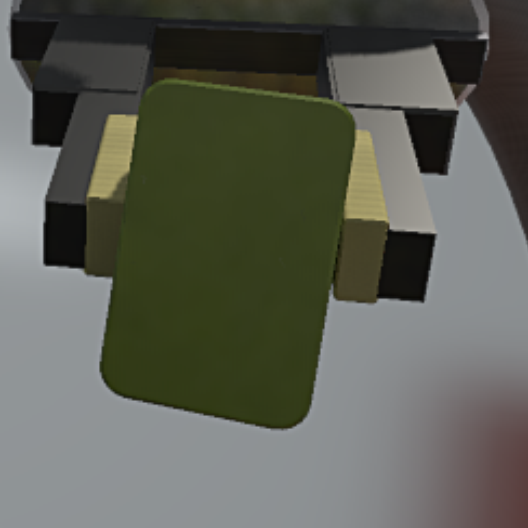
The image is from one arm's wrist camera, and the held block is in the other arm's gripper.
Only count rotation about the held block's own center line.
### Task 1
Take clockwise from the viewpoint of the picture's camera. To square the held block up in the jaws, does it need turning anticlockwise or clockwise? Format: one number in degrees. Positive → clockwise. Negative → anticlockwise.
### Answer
-4

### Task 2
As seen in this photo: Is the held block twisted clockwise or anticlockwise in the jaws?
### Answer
clockwise
